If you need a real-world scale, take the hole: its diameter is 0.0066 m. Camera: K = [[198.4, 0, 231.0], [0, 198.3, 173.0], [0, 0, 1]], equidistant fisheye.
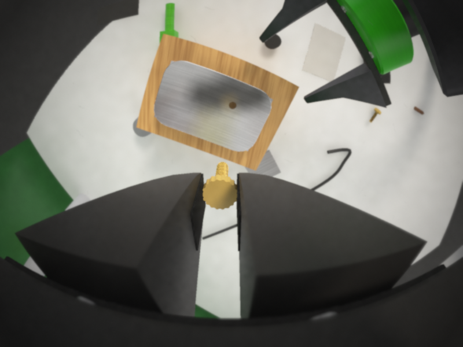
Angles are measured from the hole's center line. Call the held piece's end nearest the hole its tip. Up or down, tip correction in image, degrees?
Up 3.0°
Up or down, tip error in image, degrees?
Down 3.0°
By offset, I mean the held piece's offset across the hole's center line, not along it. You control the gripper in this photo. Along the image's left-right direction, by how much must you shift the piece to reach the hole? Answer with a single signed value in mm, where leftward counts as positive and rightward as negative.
-5.3 mm
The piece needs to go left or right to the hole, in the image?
Right
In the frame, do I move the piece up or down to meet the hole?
up
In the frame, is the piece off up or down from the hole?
down
